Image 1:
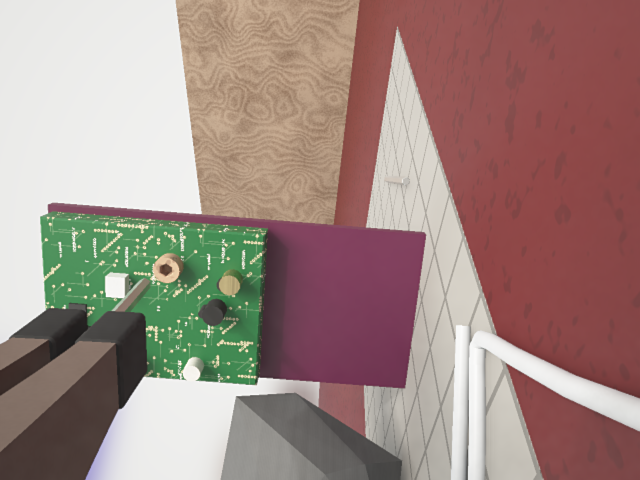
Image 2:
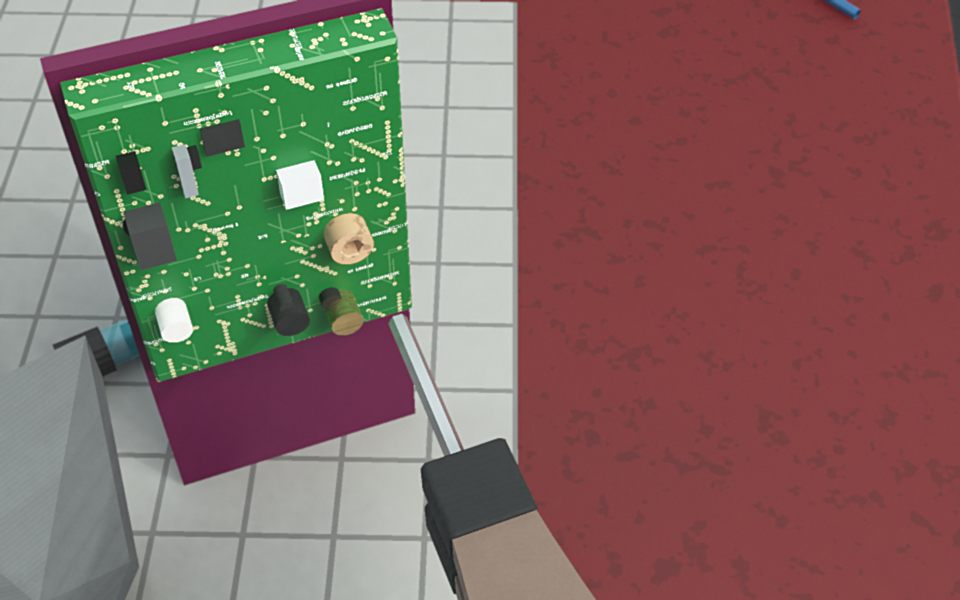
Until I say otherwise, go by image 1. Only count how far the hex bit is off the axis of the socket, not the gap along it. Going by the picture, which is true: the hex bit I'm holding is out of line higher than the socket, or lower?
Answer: higher
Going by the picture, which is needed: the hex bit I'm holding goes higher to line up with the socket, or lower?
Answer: lower
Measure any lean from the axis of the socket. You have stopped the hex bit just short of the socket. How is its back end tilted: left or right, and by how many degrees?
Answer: Right, 2°
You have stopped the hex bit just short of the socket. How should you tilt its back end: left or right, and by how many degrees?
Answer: Left, 2°
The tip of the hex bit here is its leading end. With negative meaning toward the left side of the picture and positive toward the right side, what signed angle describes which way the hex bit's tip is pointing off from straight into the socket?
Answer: -2°
